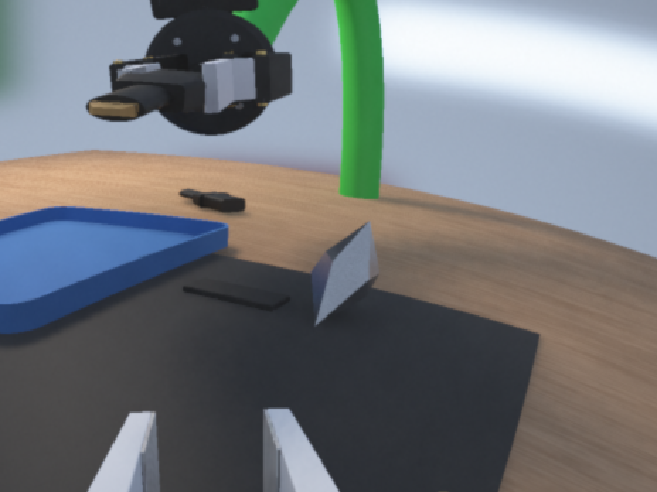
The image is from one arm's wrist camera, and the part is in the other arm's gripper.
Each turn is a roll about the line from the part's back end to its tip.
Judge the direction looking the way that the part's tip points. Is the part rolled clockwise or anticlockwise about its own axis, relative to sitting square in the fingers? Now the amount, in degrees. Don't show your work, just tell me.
9° anticlockwise
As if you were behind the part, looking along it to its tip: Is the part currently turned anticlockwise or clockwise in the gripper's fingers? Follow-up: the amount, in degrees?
9° anticlockwise
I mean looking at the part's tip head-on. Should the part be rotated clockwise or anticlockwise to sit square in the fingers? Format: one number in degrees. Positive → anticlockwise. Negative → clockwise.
9
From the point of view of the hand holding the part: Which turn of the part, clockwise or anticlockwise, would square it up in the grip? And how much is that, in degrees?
9° clockwise
